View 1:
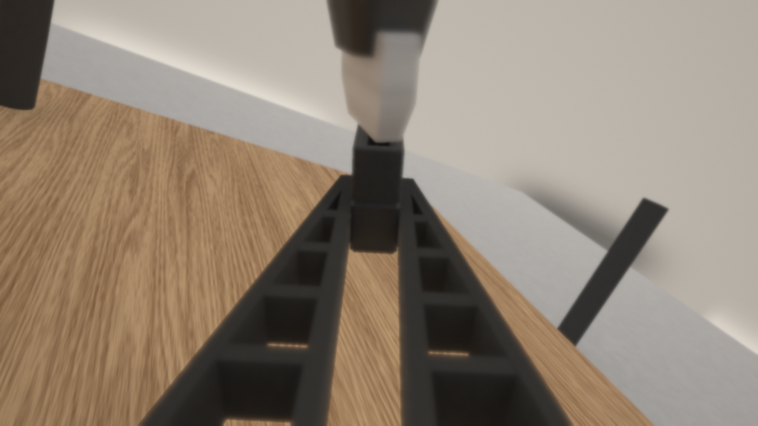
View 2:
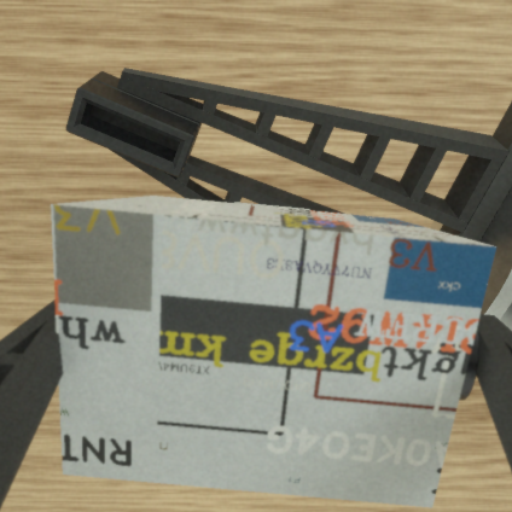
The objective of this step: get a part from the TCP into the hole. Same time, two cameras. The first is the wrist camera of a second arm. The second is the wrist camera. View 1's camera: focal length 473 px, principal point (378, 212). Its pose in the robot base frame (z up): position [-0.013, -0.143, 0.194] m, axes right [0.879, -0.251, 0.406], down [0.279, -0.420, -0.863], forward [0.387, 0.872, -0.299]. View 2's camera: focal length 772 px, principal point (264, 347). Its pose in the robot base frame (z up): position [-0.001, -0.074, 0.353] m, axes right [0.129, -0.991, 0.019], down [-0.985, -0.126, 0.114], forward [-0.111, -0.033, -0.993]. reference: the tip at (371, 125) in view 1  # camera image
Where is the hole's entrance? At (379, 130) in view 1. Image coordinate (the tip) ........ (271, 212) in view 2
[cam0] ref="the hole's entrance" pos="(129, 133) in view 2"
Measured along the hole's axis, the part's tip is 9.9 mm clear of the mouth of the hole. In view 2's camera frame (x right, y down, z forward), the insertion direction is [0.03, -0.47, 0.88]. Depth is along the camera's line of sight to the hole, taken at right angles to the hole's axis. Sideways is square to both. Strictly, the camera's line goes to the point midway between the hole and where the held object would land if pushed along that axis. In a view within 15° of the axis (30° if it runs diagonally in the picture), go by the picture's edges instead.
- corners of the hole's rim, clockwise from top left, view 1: (370, 118), (390, 119), (391, 145), (366, 144)
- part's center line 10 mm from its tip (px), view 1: (375, 53)
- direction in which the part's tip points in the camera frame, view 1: [-0.05, 0.91, 0.42]
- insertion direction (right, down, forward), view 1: [-0.05, 0.91, 0.42]
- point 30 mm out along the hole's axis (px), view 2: (99, 170)
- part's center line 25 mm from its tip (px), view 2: (268, 255)
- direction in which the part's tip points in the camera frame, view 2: [0.03, -0.47, 0.88]
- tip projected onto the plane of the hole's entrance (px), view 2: (272, 198)
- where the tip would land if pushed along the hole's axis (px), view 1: (369, 189)

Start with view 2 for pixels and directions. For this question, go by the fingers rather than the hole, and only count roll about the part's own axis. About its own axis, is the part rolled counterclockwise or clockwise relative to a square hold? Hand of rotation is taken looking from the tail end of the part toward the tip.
clockwise

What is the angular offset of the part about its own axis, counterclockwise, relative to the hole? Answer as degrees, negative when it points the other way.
18

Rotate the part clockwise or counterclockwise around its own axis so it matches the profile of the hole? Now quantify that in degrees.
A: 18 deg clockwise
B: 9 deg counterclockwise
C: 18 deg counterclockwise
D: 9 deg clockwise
A

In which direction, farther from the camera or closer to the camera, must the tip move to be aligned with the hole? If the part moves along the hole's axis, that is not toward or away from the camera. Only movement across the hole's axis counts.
closer

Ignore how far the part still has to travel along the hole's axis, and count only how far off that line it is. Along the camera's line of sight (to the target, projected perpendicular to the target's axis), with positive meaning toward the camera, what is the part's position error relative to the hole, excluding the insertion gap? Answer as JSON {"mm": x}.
{"mm": -1}

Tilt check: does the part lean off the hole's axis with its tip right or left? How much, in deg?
0 deg

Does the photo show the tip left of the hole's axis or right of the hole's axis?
right

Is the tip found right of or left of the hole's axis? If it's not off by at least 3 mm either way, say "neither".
right
